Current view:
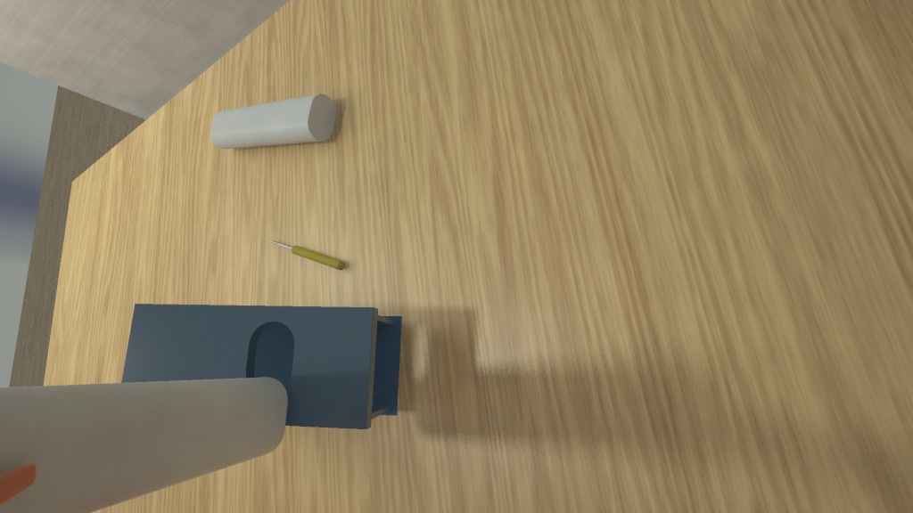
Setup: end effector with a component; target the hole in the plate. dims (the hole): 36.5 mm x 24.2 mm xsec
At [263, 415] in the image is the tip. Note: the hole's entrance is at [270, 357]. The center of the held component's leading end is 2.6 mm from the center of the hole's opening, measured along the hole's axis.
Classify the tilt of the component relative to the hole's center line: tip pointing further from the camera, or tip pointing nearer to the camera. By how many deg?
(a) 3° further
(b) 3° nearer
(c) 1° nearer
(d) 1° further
b
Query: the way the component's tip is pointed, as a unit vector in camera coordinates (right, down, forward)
[0.15, 0.23, 0.96]
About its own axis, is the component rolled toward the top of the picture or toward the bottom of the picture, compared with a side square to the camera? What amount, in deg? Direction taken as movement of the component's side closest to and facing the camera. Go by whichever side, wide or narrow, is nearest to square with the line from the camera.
12° down
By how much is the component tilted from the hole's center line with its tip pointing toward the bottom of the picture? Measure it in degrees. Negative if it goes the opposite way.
1
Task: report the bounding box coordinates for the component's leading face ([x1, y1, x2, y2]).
[239, 377, 287, 454]
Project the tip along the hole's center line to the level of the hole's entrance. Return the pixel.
[266, 414]
